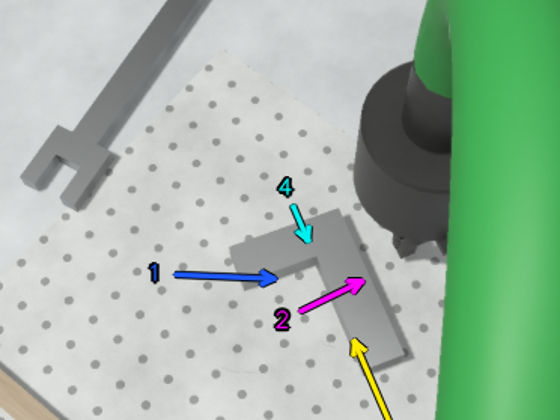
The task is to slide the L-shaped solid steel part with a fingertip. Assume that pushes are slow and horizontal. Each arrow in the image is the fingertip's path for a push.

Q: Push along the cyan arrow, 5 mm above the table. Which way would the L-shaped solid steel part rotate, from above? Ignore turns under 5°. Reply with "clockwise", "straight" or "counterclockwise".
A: straight
